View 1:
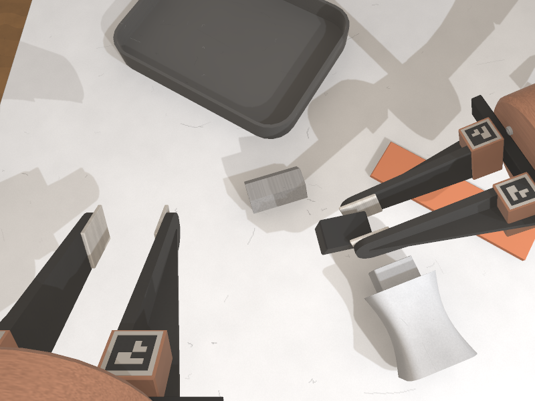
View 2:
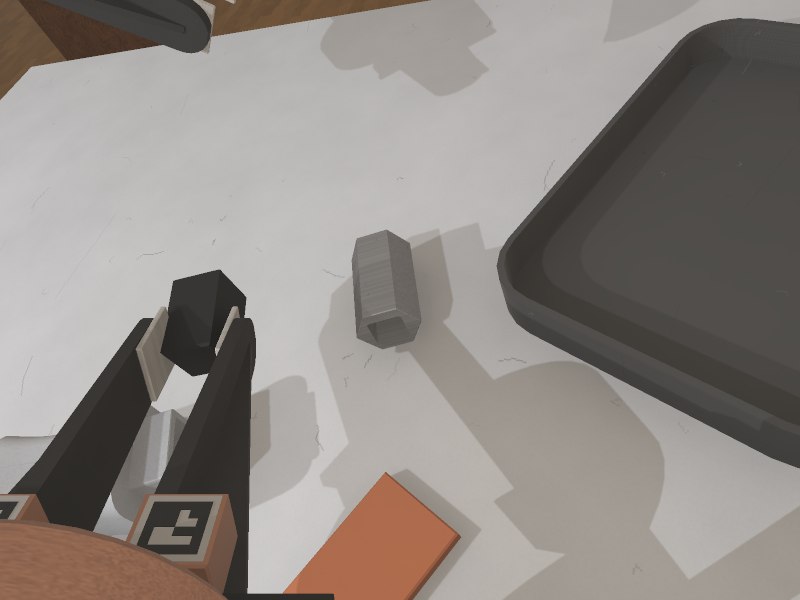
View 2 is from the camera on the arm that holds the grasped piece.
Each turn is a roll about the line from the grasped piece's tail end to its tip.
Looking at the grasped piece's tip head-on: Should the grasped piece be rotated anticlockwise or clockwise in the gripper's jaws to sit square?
Anticlockwise
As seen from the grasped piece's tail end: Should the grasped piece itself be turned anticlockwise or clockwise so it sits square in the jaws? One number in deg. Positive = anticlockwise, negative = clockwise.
-17
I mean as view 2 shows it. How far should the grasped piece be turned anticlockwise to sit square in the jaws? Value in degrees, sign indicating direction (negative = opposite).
-17
